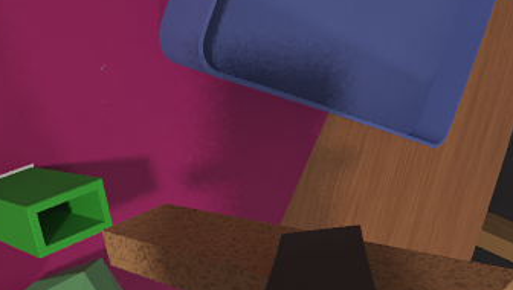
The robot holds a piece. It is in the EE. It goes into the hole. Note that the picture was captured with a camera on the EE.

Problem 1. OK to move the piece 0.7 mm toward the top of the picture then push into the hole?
No. That move goes the wrong way. Move the piece 0.7 mm toward the bottom of the picture. Then slide it straight in.
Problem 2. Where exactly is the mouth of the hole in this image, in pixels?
(71, 217)
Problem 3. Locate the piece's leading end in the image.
(138, 233)
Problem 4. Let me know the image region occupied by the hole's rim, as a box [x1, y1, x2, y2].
[36, 189, 105, 246]
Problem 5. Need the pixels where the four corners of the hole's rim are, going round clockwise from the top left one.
(36, 212), (97, 189), (105, 221), (45, 246)
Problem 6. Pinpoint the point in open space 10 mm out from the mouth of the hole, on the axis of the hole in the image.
(86, 221)
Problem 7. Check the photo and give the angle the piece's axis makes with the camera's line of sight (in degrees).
34°
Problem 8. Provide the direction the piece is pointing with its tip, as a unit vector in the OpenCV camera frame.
[-0.77, -0.14, 0.63]
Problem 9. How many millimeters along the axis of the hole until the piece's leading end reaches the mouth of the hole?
39.7 mm
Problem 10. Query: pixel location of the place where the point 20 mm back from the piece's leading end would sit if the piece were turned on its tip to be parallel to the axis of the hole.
(182, 245)
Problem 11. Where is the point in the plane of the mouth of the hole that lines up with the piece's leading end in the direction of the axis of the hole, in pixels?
(72, 215)
